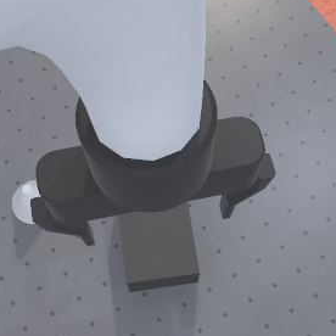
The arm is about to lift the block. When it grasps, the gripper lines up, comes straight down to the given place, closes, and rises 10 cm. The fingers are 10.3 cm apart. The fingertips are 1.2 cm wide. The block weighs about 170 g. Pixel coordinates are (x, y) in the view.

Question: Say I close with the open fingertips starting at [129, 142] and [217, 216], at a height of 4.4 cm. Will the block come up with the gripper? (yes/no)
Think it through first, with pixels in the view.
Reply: Way in: clear.
Between the pads: nothing. They close 1.0 cm short of it.
Answer: no
